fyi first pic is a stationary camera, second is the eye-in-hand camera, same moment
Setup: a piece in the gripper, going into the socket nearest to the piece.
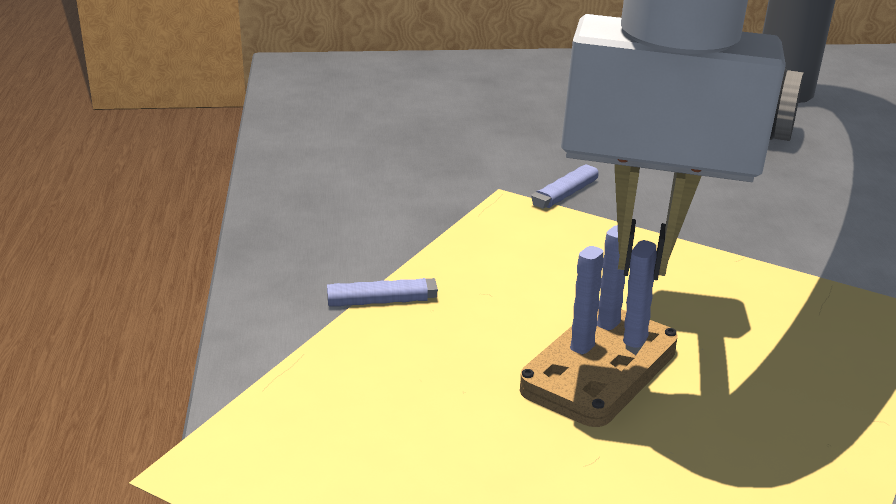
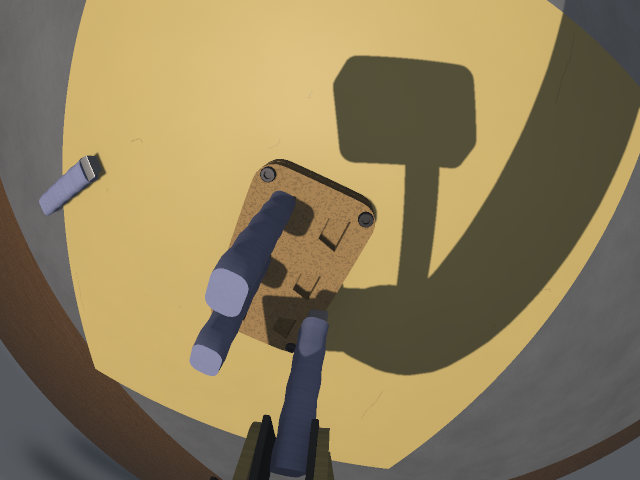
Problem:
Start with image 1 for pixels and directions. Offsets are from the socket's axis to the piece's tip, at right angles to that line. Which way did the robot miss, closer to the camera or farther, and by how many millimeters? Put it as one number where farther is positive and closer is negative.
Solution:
-6.1 mm

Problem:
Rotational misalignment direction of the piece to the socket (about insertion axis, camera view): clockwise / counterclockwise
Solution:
counterclockwise

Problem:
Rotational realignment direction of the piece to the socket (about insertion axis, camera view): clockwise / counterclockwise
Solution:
clockwise

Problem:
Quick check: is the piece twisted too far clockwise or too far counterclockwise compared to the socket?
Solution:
counterclockwise

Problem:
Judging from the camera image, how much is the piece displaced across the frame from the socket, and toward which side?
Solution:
6.4 mm toward the right

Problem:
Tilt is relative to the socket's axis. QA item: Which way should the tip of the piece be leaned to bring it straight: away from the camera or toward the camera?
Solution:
The tip should be leaned 9° toward the camera.
